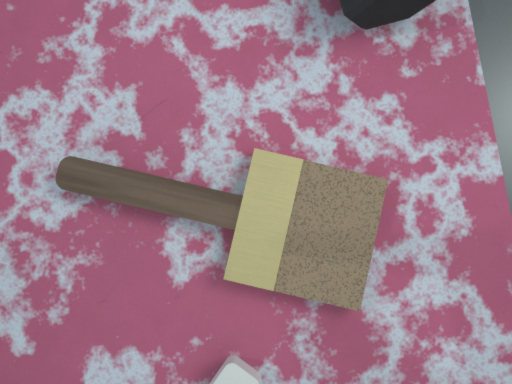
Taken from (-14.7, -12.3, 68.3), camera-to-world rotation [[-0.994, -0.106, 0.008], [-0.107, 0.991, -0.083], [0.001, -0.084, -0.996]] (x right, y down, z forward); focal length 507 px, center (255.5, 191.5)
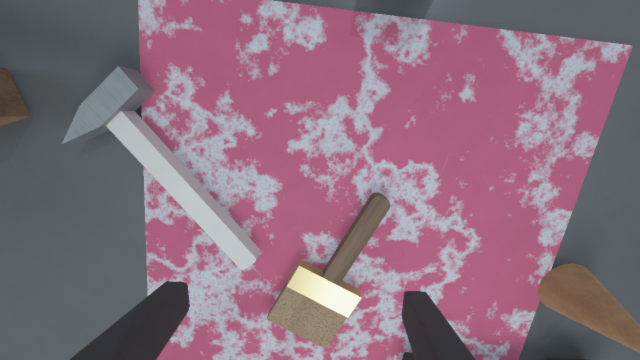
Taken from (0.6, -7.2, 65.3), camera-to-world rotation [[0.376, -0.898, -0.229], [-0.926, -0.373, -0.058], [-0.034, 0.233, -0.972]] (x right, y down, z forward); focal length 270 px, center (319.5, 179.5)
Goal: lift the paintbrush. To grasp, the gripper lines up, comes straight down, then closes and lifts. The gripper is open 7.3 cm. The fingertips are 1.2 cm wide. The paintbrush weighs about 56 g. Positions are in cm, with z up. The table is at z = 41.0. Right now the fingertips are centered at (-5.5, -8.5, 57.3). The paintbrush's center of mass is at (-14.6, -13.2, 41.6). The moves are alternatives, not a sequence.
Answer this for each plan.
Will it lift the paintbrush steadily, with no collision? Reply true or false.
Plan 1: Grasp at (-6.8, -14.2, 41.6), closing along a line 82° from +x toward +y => true
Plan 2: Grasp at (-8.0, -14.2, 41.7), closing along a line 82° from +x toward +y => true
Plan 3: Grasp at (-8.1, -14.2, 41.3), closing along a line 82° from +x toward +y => true
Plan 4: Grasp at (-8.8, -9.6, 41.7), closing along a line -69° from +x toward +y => false
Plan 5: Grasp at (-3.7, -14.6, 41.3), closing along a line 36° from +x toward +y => false
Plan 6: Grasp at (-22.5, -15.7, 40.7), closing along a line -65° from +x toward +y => false
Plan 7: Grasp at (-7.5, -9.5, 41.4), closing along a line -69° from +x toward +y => false
